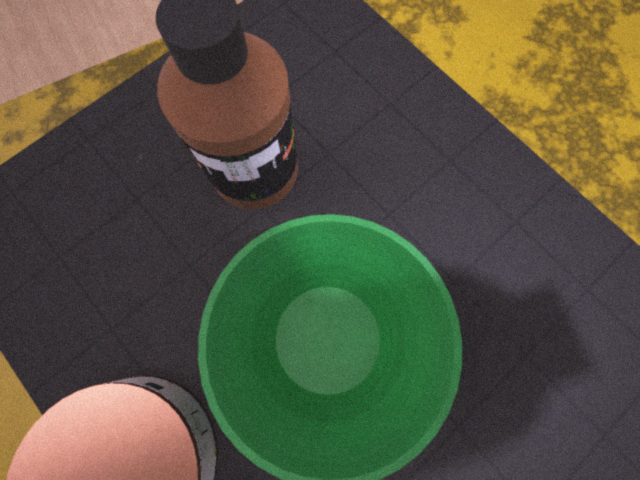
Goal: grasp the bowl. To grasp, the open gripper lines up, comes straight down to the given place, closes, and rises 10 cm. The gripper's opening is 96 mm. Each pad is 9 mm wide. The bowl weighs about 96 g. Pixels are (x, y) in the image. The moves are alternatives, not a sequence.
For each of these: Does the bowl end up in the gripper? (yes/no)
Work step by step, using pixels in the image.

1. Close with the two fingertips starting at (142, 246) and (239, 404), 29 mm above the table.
Way in: a finger hits the bowl at (225, 416).
Answer: no

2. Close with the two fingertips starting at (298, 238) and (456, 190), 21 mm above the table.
Way in: a finger hits the bowl at (293, 220).
Answer: no
